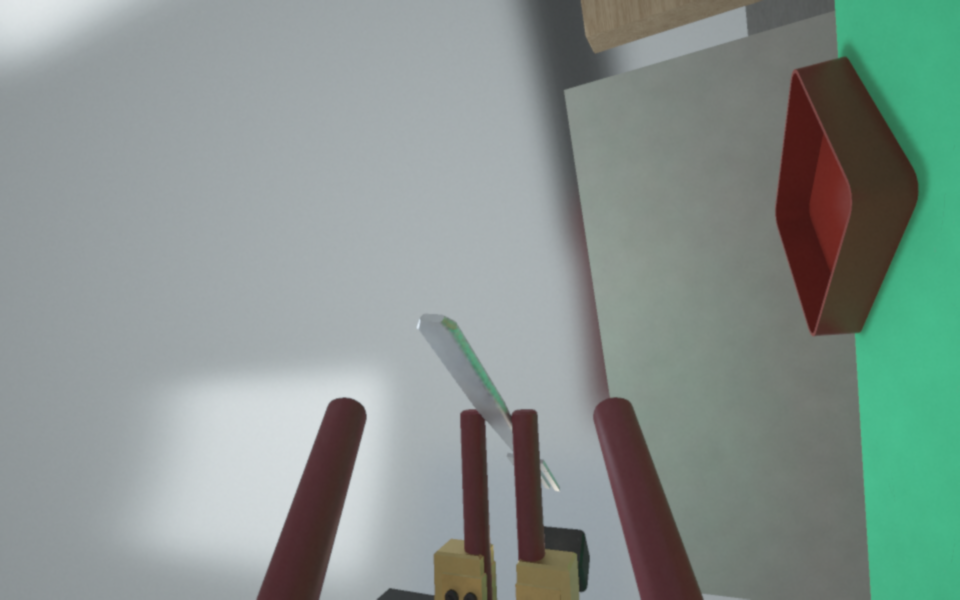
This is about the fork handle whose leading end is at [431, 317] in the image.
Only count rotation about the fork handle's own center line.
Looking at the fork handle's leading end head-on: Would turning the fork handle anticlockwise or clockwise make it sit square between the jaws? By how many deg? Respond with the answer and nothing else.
anticlockwise, 8.5 deg
